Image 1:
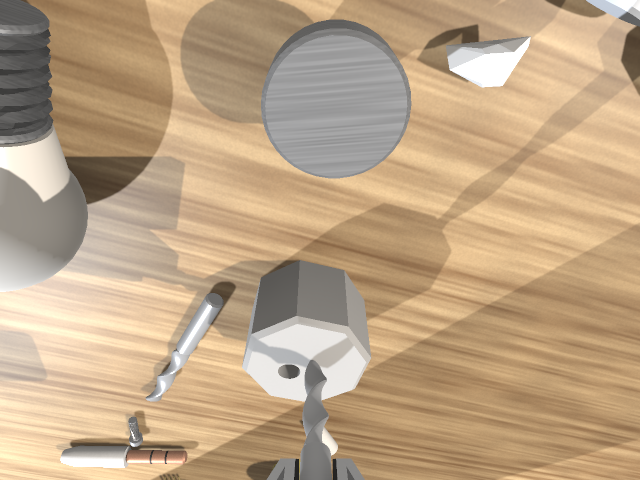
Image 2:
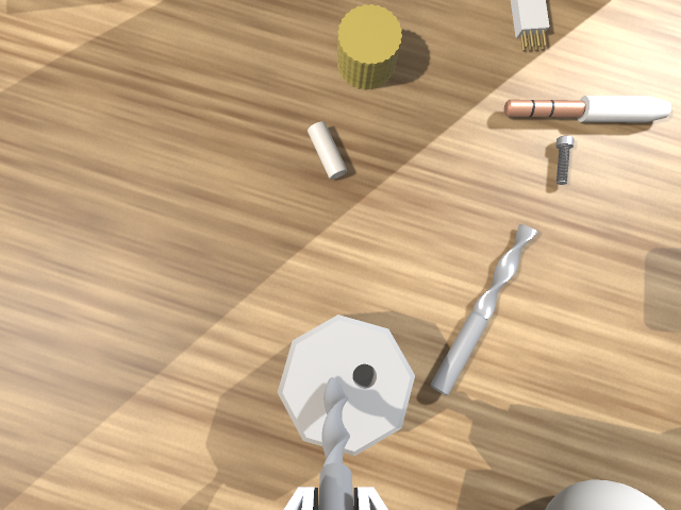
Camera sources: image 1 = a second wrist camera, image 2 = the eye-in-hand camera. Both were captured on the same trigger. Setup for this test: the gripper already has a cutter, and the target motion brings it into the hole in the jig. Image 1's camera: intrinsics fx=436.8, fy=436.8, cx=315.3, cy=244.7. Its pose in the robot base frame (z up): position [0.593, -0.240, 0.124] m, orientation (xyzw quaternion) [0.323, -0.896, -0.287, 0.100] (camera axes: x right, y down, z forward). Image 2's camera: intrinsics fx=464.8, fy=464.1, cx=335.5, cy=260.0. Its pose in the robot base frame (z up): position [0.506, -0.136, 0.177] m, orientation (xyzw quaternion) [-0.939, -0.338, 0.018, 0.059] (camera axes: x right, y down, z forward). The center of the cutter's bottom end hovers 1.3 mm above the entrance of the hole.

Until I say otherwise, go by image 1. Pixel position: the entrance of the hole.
(289, 371)
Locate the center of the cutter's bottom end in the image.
(315, 369)
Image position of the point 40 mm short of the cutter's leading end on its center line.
(315, 456)
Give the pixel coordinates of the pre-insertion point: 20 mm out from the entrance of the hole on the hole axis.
(285, 426)
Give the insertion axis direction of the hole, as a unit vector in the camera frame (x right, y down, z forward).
[0.01, -0.58, 0.82]
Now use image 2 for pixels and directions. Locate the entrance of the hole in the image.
(364, 376)
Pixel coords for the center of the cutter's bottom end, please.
(335, 387)
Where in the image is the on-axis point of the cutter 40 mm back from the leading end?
(335, 478)
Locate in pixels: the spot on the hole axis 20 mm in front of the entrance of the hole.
(369, 385)
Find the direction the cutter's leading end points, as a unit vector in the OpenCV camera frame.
[0.00, -0.24, 0.97]
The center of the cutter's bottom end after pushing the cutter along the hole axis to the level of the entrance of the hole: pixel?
(335, 386)
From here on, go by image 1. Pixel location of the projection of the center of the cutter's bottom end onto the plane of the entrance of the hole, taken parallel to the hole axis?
(315, 365)
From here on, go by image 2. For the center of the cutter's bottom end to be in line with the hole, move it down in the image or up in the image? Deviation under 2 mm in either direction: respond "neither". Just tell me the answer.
up
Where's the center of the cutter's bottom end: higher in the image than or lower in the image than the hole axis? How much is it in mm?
lower, 3 mm
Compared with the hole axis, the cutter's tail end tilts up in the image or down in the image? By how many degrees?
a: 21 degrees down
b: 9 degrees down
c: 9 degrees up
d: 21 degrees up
a
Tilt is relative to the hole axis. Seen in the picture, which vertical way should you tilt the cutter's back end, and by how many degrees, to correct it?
Up, 21°
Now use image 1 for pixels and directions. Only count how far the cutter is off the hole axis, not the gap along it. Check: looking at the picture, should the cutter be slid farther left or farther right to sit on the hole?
Farther left
